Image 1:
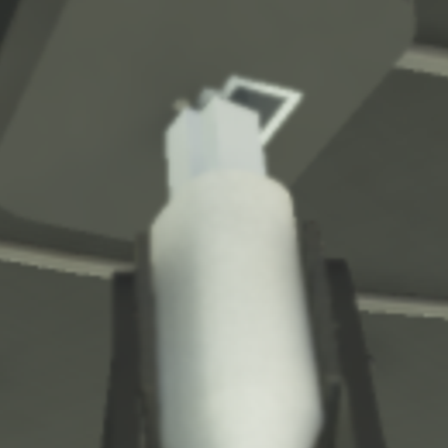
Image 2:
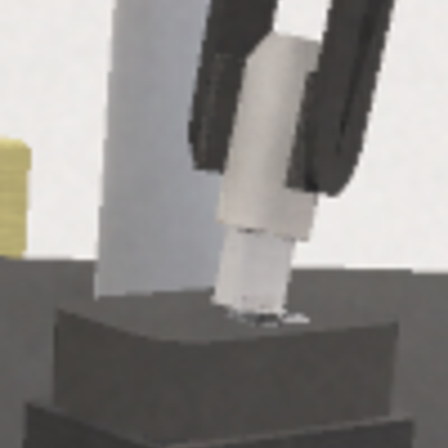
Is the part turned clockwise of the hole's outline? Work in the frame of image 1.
Yes.
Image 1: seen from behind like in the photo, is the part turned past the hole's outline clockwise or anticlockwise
clockwise
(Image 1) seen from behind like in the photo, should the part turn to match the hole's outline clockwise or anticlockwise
anticlockwise
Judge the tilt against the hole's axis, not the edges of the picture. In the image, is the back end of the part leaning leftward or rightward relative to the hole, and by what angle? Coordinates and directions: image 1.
Rightward, 3°
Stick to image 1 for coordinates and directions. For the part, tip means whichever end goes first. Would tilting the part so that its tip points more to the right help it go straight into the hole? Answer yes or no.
yes
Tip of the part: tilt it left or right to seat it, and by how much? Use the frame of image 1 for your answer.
Right by 3°
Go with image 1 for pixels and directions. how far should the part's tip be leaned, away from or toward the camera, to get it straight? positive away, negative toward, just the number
-9°
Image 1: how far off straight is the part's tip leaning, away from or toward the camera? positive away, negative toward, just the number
+9°
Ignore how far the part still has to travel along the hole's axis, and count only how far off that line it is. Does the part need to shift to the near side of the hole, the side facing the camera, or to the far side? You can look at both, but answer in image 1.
near
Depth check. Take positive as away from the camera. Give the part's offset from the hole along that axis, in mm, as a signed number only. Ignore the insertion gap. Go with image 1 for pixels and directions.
+1
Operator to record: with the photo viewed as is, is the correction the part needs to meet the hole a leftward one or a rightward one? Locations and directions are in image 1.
Rightward
